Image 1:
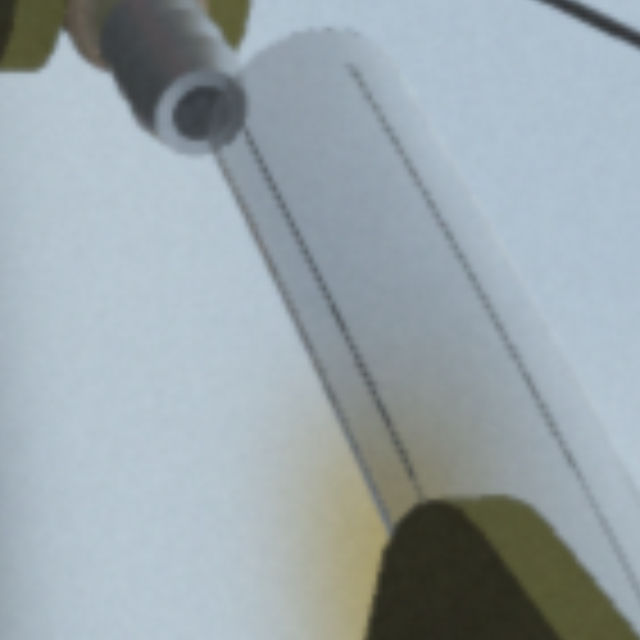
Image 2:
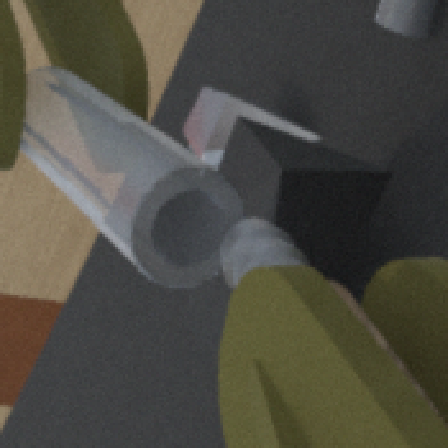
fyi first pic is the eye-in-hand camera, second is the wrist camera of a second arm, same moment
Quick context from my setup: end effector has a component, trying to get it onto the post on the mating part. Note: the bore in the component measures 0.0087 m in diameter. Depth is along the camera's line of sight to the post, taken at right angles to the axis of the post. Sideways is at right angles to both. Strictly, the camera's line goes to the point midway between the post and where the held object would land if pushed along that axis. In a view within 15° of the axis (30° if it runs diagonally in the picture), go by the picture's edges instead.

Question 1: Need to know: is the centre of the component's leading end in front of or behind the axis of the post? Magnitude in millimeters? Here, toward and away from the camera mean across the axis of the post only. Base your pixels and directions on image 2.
In front, 5.2 mm
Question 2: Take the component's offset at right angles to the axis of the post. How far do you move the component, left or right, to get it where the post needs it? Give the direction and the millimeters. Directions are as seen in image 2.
4.3 mm right
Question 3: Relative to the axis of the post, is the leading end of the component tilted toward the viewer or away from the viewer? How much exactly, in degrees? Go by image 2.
Toward, 6.1 degrees
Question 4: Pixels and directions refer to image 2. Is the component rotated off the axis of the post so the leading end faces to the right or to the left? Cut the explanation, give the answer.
Right
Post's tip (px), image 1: (202, 113)
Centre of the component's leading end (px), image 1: (304, 109)
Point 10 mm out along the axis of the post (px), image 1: (249, 189)
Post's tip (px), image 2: (248, 244)
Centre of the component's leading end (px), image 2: (189, 228)
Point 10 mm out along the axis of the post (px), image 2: (216, 201)
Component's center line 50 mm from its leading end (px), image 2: (54, 117)
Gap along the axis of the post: 1.5 mm
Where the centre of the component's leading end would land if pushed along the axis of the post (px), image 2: (193, 236)
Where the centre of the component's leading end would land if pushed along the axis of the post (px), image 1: (296, 98)
